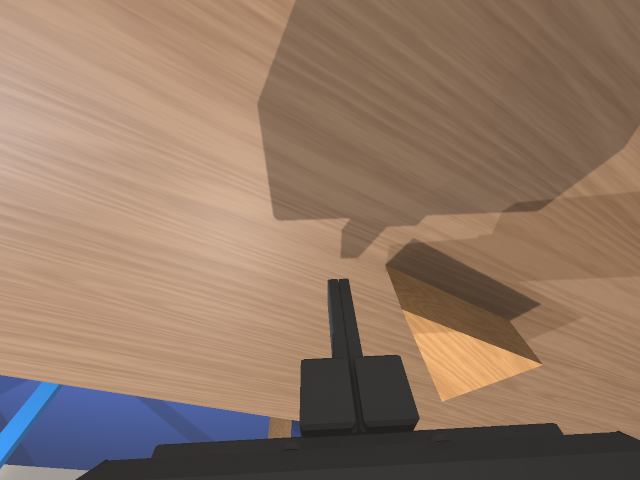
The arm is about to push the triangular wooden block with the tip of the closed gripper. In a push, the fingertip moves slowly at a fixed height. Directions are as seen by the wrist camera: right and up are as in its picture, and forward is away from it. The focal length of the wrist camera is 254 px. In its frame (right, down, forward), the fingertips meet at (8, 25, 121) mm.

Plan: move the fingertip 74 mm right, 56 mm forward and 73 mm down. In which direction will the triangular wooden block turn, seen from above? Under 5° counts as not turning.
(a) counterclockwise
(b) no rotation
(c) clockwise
a
